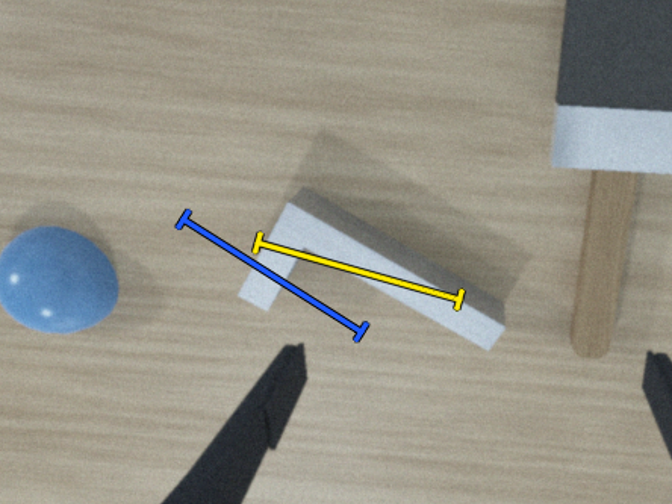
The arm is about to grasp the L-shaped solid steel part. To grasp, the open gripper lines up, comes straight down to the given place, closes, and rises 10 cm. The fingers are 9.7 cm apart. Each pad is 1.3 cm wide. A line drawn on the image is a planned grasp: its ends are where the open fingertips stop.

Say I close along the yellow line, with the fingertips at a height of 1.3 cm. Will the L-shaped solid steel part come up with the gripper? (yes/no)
no
